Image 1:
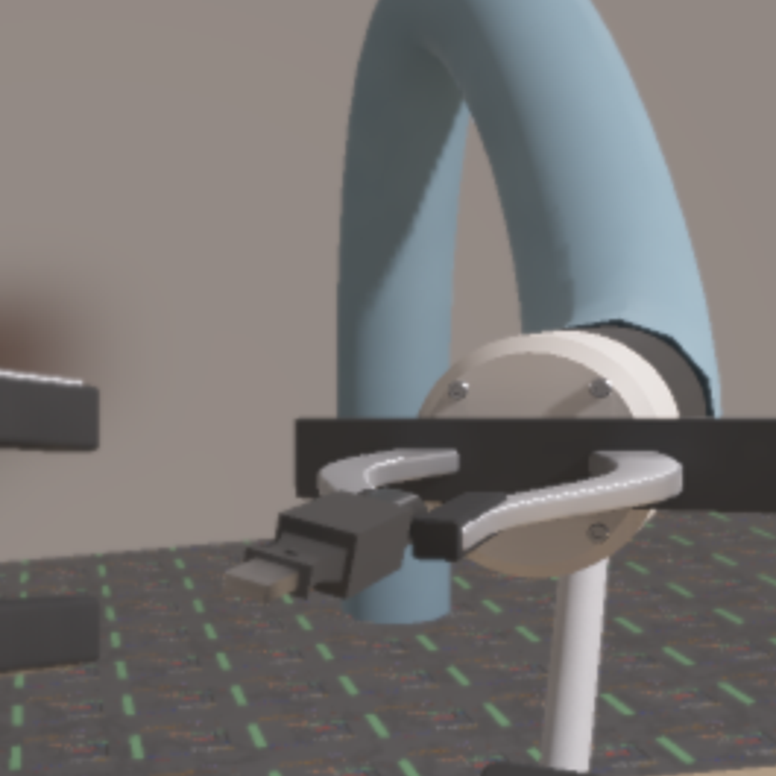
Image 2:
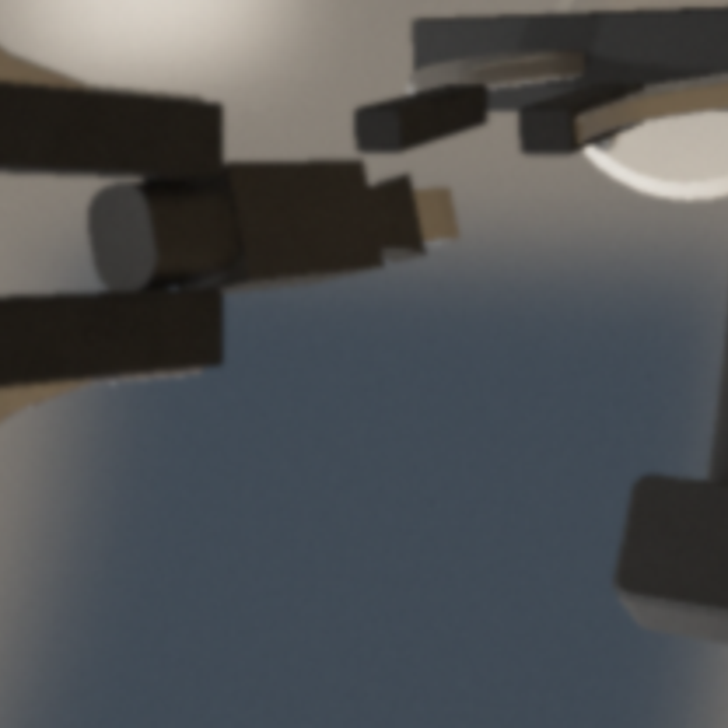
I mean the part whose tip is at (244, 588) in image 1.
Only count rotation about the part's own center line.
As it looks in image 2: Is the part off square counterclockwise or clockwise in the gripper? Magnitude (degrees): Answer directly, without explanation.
counterclockwise, 12 degrees
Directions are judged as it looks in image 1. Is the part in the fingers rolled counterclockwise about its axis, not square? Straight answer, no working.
no
